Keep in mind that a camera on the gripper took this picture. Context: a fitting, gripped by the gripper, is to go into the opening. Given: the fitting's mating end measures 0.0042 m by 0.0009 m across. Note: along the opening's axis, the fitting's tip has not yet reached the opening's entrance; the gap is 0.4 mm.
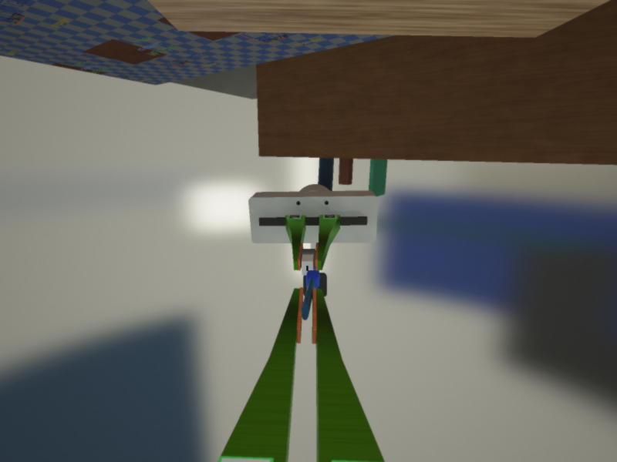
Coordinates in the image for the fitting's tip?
[315, 268]
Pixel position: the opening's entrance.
[307, 268]
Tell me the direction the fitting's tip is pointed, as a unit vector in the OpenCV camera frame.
[0.10, -0.22, 0.97]
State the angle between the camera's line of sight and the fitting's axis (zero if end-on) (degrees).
20
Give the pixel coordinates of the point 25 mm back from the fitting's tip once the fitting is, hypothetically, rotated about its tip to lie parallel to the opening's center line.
[314, 284]
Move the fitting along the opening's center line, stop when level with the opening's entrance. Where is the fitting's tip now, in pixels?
[315, 268]
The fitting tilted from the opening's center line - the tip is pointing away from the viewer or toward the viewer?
Away
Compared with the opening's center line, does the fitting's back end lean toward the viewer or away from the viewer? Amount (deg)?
6° toward
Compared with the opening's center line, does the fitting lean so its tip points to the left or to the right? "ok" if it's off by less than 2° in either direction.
Right
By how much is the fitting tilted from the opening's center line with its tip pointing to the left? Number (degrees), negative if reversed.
-4
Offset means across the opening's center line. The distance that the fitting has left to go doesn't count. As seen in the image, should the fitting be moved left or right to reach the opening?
Left
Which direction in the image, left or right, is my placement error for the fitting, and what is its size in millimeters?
Right, 6.5 mm
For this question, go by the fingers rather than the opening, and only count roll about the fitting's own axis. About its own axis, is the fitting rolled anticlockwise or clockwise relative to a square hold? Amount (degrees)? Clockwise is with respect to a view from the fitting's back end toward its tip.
Unclear from this view: probably between 9° clockwise and 42° anticlockwise. I'd look again from closer, or from another side.
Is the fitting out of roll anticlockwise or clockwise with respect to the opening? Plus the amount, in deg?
Unclear from this view: probably between 17° clockwise and 33° anticlockwise. A closer look or another angle would help.
